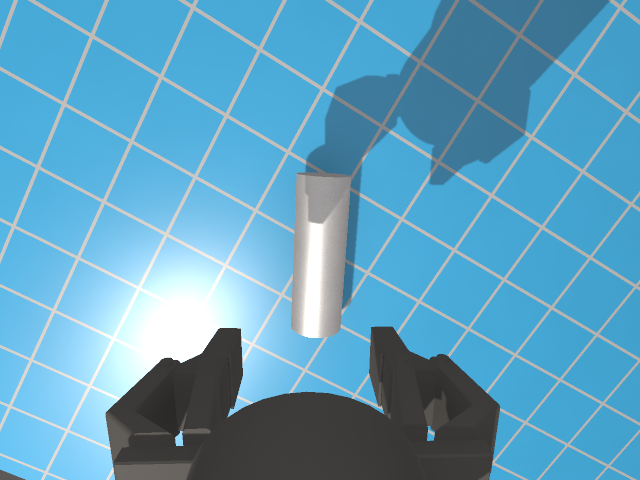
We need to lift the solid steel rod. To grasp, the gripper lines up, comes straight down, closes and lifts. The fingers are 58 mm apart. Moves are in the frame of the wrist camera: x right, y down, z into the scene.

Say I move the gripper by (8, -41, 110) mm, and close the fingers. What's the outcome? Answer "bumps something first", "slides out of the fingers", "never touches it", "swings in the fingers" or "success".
success

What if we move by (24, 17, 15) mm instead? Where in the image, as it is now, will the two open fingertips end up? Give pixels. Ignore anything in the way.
(298, 378) and (415, 377)

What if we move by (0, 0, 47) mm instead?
(258, 327) and (359, 326)

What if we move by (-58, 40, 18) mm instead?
(132, 421) and (249, 419)

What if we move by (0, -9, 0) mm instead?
(242, 331) and (369, 330)

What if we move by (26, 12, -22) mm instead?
(296, 398) and (442, 396)

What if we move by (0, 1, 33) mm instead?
(254, 335) and (361, 334)
